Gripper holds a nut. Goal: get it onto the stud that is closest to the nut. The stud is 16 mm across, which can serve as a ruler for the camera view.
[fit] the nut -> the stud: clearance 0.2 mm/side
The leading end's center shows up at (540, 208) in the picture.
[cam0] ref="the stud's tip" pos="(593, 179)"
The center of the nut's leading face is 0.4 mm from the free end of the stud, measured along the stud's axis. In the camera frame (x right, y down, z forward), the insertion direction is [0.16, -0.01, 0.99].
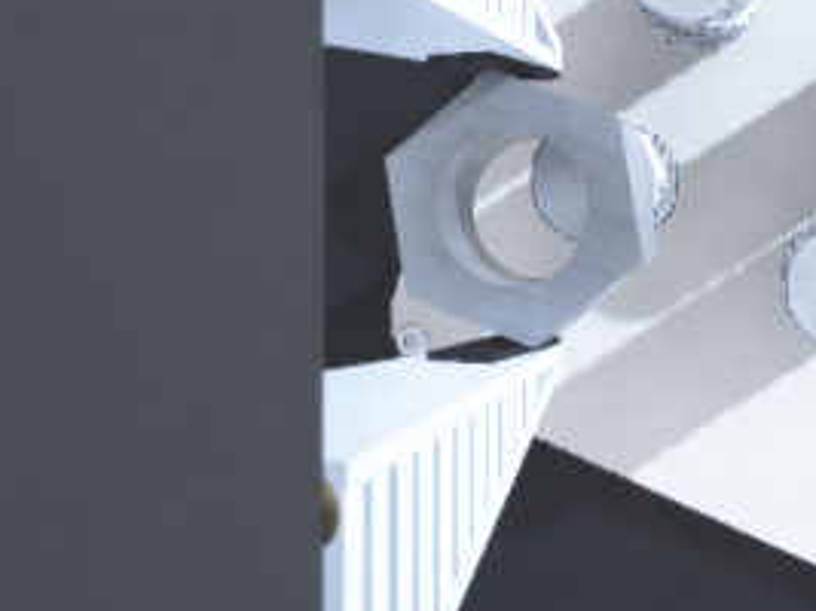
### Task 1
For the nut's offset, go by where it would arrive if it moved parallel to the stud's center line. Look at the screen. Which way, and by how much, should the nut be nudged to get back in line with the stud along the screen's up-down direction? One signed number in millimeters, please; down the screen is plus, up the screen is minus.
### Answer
-3 mm
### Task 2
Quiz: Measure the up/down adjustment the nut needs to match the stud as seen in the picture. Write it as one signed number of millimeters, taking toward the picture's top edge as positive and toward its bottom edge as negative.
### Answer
+3 mm
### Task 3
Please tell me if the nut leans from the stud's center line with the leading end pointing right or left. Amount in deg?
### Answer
1° right
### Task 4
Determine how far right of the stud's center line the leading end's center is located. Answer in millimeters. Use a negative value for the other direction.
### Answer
-6
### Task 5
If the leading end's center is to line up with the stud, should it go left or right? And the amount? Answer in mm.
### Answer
6 mm right
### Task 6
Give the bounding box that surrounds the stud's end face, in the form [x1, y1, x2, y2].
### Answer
[532, 117, 655, 241]
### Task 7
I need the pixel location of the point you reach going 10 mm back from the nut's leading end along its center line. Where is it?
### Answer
(519, 207)
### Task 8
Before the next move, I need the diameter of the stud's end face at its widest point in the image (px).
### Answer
124
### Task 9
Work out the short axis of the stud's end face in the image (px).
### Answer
122
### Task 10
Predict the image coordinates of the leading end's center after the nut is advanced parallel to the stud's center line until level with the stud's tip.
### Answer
(541, 208)
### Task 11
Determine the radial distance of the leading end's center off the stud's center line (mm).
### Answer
7
